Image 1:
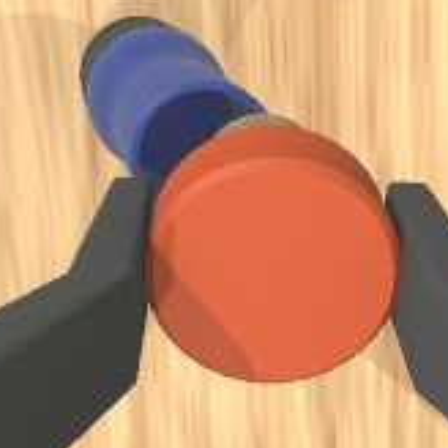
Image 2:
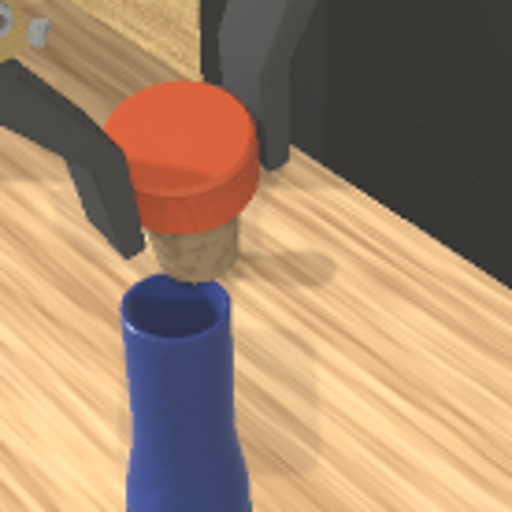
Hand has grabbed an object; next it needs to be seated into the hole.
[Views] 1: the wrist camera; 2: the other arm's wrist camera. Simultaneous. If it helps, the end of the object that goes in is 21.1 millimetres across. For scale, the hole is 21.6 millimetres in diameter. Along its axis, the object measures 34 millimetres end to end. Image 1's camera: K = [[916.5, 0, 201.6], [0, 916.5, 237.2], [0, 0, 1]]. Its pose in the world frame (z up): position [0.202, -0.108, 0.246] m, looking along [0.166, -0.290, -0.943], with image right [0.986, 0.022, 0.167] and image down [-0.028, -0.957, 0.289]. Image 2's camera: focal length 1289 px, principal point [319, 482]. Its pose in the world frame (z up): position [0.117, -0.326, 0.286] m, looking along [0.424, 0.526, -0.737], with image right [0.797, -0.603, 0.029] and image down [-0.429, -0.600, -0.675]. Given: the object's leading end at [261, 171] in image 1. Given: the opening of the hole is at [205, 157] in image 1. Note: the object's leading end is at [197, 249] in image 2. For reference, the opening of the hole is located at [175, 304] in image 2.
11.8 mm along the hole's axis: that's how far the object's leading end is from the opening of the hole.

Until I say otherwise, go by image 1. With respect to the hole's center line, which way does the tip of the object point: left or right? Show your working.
Tip at [261, 171]
30 mm back along its center line: [271, 264]
If it were straight, that would be at [320, 227]
The difference has a component of 46.4 px left
At about 8.27 px/mm, that's 46.4 / 8.27 = 5.6 mm
Its rear end leans asin(5.6 / 30) = 11° that way, so its tip points right
Answer: right
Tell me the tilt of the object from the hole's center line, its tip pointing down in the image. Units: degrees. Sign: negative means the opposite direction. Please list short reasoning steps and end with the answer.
Tip at [261, 171]
30 mm back along its center line: [271, 264]
If it were straight, that would be at [320, 227]
The difference has a component of 36.1 px down in the image
At about 8.12 px/mm, that's 36.1 / 8.12 = 4.4 mm
Its rear end leans asin(4.4 / 30) = 8° that way, so its tip points up in the image
Answer: -8
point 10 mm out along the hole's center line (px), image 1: [217, 171]
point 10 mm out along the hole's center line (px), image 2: [173, 267]
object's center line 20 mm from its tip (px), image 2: [186, 184]
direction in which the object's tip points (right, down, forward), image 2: [0.03, 0.49, 0.87]
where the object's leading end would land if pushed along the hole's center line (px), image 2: [199, 293]
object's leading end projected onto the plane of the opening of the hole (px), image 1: [245, 154]
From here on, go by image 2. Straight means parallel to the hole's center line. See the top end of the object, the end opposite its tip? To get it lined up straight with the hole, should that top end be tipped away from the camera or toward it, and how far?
Away from the camera, 13 degrees.
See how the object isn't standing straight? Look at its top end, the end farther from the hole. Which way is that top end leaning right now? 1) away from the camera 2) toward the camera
2
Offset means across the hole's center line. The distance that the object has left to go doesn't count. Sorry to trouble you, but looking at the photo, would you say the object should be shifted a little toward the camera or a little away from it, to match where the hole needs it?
toward
